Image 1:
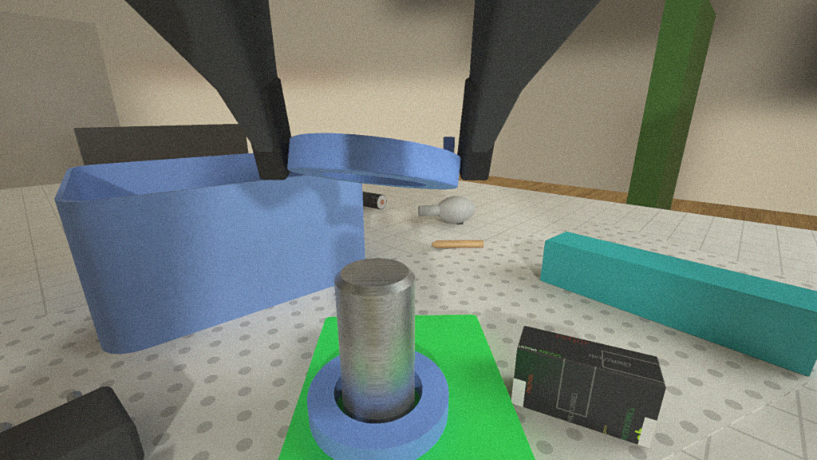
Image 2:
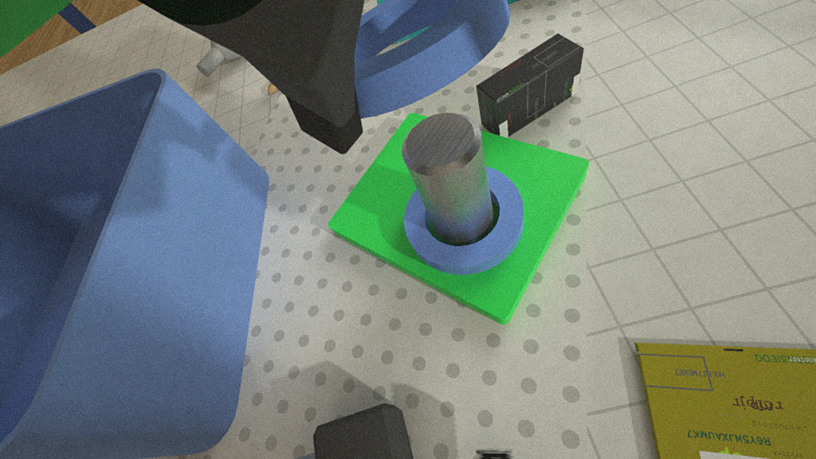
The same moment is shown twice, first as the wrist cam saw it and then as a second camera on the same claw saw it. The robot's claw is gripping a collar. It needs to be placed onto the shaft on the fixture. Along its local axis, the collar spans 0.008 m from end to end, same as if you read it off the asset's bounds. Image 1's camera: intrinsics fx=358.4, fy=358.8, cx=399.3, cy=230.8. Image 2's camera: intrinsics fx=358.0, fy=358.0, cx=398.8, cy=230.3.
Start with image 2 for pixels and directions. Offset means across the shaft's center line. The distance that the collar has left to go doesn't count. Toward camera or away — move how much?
2 mm toward the camera.
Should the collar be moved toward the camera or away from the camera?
toward the camera
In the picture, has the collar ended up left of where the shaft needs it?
Yes
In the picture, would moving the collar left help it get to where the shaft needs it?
No
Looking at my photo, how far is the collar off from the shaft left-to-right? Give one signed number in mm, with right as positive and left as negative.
-2 mm
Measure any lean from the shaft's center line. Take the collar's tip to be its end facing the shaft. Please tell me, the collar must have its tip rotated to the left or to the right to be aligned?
To the left.
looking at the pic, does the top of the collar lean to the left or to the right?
left
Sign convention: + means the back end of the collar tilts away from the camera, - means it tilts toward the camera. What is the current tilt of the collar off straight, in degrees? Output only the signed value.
+15
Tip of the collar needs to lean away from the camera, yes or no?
Yes
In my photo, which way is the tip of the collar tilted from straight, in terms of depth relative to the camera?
Toward the camera
